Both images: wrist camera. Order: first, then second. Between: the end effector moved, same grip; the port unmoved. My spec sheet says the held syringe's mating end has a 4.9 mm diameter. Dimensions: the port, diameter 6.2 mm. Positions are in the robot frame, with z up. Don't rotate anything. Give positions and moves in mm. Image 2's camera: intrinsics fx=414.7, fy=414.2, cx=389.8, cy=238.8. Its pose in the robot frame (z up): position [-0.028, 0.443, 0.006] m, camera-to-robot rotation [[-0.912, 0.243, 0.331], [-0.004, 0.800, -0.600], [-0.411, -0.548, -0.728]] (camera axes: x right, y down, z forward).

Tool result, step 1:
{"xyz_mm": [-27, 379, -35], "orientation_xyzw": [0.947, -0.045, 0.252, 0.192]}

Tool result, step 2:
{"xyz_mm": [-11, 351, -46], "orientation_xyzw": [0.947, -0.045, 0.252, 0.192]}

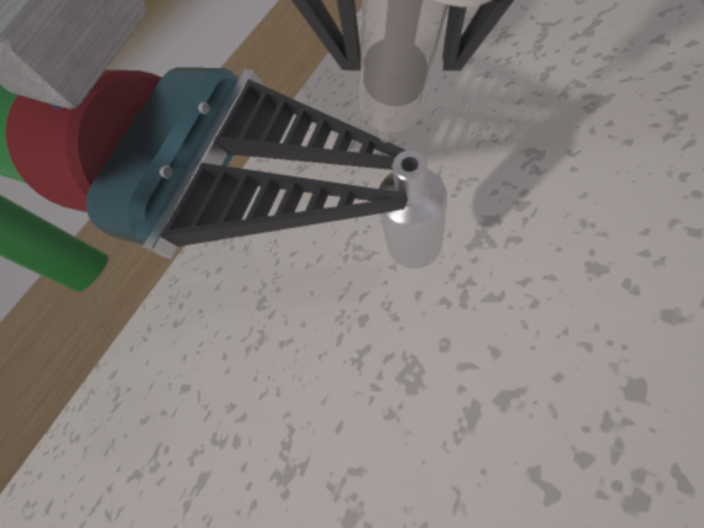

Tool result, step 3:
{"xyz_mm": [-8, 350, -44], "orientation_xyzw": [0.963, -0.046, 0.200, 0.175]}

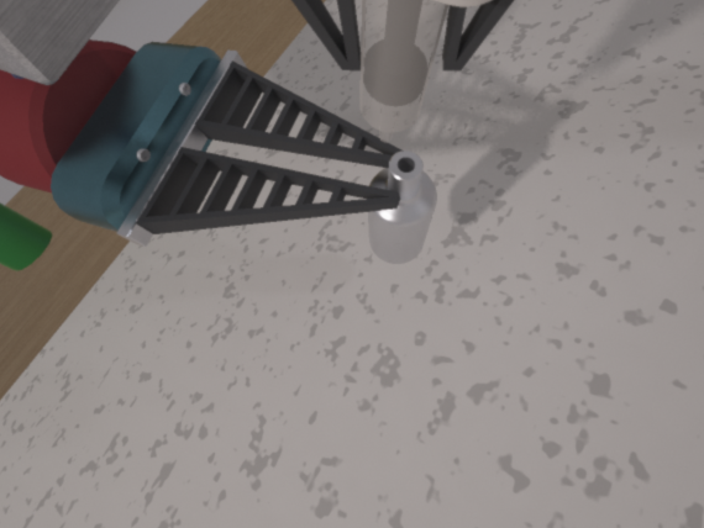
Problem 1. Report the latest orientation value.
[0.963, -0.046, 0.200, 0.175]
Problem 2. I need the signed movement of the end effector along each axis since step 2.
[3, -1, 2]
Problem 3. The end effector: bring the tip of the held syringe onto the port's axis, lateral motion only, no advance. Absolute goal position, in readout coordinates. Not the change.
[-14, 354, -48]
